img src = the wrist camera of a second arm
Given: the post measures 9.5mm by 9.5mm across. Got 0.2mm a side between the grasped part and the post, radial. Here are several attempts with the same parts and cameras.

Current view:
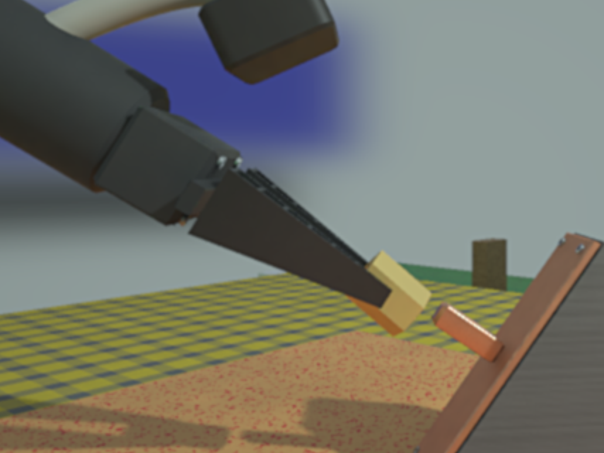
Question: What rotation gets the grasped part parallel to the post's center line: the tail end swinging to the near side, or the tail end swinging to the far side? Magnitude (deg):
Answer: 0°
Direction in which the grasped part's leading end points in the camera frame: [0.74, 0.66, 0.12]
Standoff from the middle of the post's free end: 7 mm

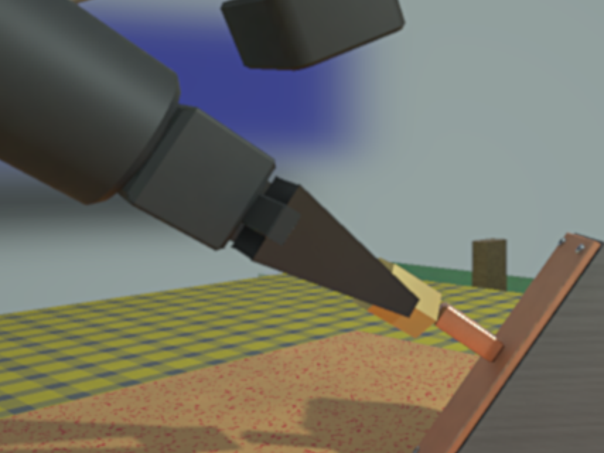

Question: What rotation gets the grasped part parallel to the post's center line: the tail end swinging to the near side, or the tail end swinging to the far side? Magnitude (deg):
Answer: 27° to the far side
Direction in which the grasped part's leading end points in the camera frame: [0.66, 0.49, 0.57]
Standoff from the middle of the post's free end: 5 mm

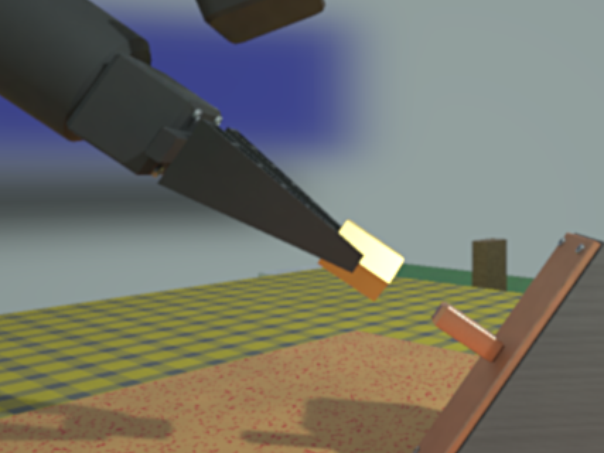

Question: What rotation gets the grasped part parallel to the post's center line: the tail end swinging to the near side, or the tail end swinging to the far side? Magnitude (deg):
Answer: 0°
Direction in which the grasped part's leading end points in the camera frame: [0.81, 0.57, 0.14]
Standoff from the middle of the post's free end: 24 mm

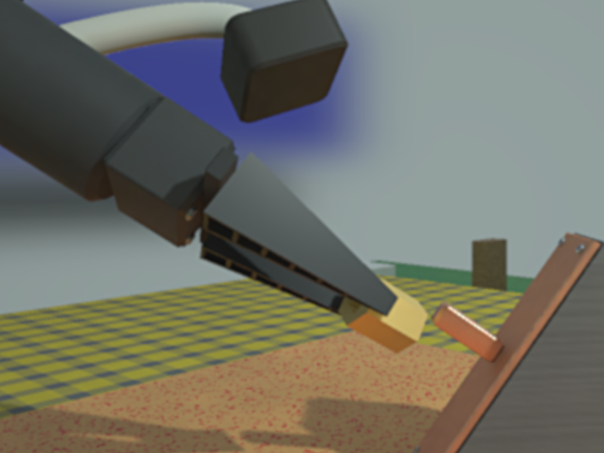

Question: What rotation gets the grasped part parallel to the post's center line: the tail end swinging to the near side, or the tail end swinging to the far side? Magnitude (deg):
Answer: 24° to the far side
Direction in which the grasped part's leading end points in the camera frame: [0.68, 0.50, 0.54]
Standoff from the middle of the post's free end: 6 mm

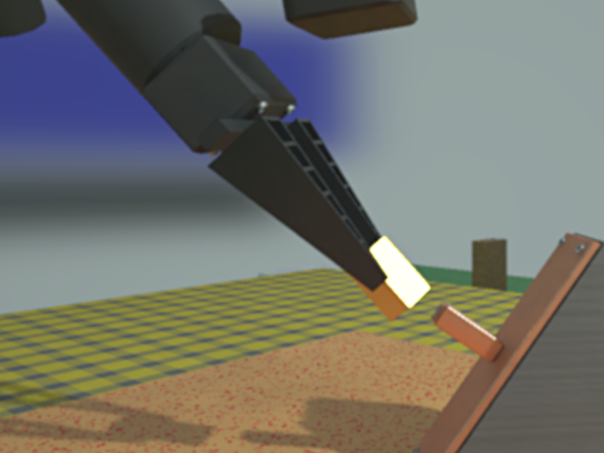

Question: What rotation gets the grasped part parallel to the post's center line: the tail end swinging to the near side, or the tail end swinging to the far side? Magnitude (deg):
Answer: 3° to the near side
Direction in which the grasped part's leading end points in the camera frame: [0.66, 0.75, 0.05]
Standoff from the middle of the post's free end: 11 mm
